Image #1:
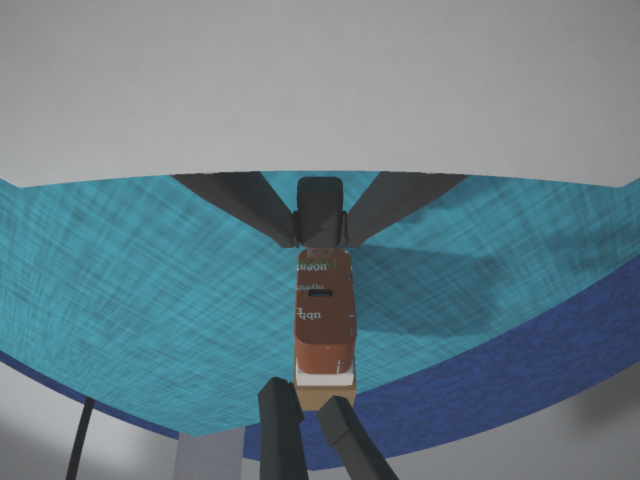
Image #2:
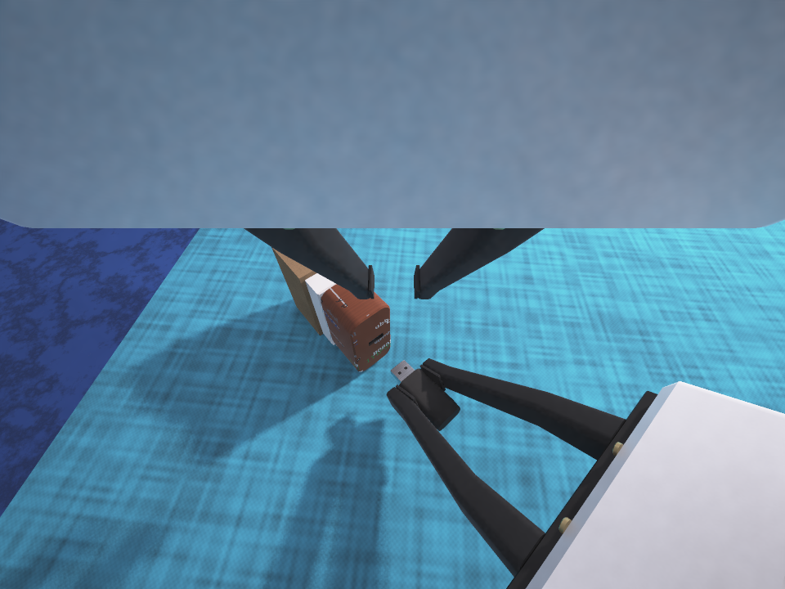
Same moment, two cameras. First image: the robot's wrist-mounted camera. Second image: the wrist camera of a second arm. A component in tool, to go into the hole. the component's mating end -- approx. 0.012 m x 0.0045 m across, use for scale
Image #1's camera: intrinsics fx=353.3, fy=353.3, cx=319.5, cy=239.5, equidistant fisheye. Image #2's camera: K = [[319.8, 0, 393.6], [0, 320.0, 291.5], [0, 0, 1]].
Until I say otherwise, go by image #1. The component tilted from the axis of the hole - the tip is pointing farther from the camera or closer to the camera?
farther

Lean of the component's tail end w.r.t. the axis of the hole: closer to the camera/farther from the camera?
closer

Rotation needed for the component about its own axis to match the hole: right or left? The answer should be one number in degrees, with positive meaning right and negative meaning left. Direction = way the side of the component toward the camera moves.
0.1

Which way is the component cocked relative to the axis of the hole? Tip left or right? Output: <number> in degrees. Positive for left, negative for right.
0.1

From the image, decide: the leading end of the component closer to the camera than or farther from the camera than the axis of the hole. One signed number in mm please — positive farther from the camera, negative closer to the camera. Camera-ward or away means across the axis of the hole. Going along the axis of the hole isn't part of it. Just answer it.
7.1

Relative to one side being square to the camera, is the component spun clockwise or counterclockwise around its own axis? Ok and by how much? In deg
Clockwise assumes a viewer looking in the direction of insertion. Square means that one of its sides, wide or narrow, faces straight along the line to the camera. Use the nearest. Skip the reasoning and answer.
0.1° counterclockwise

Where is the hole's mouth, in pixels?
[320, 292]

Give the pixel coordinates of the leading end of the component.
[319, 254]

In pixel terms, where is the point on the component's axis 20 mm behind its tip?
[319, 228]

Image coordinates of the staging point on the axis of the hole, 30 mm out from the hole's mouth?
[320, 253]

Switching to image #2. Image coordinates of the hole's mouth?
[376, 339]

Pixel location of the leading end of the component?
[397, 366]

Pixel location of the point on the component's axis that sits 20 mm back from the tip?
[418, 387]

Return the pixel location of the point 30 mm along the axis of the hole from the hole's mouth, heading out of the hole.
[405, 371]

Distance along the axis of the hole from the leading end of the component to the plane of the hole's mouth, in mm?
21.7 mm

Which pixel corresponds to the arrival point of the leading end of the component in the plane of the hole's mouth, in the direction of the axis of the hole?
[376, 344]

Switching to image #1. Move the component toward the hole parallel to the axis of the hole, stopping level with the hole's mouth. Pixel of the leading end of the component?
[319, 282]
